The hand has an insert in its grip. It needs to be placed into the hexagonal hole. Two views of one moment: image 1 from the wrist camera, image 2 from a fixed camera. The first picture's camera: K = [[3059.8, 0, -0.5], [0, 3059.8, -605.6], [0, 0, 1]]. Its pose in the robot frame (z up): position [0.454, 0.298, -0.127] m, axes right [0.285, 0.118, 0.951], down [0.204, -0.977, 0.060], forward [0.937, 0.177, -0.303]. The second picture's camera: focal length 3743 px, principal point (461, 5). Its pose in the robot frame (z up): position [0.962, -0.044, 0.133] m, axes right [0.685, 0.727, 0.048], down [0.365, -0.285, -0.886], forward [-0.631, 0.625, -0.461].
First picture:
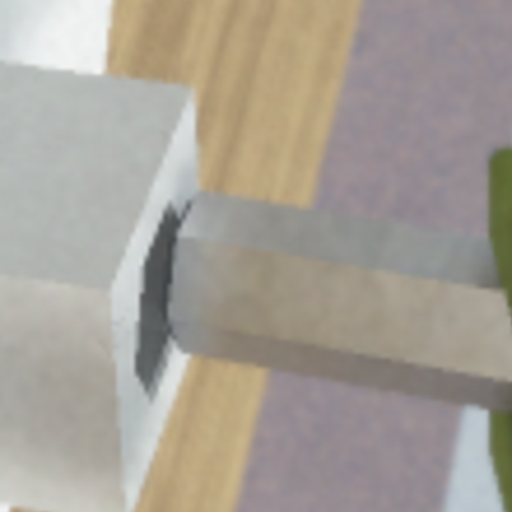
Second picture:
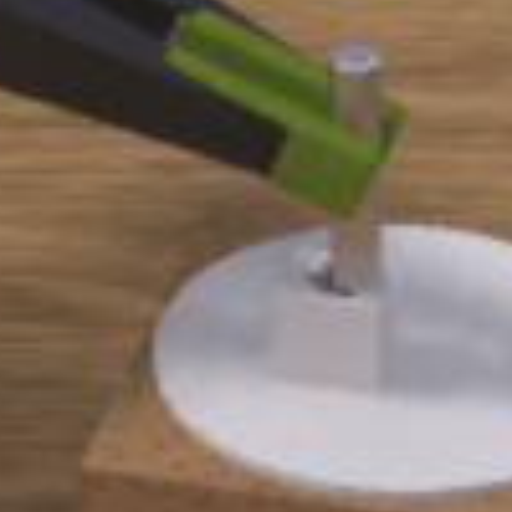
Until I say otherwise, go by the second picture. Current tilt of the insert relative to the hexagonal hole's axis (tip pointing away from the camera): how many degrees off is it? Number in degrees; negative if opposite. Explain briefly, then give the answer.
If it were straight, the insert would be seen about 58° from end-on
It's seen about 59° from end-on
Its back end leans 59 - 58 = 1° away from the camera, so its tip points towards the camera
Final answer: -1
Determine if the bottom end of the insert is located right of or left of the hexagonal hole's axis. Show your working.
Tip at (355, 281), hexagonal hole at (337, 279)
Gap along the axis ≈ 0.3 mm
Pushed straight in, it lands at (355, 282)
Its miss has a component of 18.1 px right
Scale that way ≈ 6.68 px/mm
Offset = 18.1 / 6.68 = 2.7 mm
Final answer: right
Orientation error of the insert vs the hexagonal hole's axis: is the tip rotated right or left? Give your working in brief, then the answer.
Tip at (355, 281)
30 mm back along its center line: (354, 104)
If it were straight, that would be at (362, 106)
The difference has a component of 7.8 px left
At about 6.85 px/mm, that's 7.8 / 6.85 = 1.1 mm
Its back end leans asin(1.1 / 30) = 2° that way, so its tip points right
Final answer: right
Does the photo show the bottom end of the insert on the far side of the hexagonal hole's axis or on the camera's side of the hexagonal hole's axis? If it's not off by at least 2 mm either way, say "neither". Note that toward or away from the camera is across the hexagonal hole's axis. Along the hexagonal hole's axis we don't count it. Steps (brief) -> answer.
The second picture: tip at (355, 281), hexagonal hole at (337, 279)
The first picture: tip at (180, 269), hexagonal hole at (161, 301)
Let g be the gap along the axis, d the offset away from the second picture's camera, and s the offset to the right in the second picture
s ≈ 2.7 mm
In the second picture it looks -0.2 mm out along the axis: 0.85 g + 0.53 d = -0.2
In the first picture it looks 0.8 mm out along the axis: 0.97 g - 0.18 d + 0.14 s = 0.8
Solving: g = 0.3 mm, d = -0.8 mm
Final answer: neither
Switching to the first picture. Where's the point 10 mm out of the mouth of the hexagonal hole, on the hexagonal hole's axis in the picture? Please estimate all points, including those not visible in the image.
(356, 331)
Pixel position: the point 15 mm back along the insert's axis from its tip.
(470, 320)
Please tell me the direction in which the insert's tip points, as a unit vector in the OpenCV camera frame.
[-0.94, -0.07, 0.34]
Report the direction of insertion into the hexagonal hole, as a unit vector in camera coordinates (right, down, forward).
[-0.95, -0.06, 0.30]
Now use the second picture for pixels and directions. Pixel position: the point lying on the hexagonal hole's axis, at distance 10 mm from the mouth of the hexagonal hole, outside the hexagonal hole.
(339, 222)
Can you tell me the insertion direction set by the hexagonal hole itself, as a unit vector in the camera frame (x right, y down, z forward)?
[-0.05, 0.89, 0.46]
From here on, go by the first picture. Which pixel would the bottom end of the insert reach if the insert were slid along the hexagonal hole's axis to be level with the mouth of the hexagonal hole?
(175, 268)
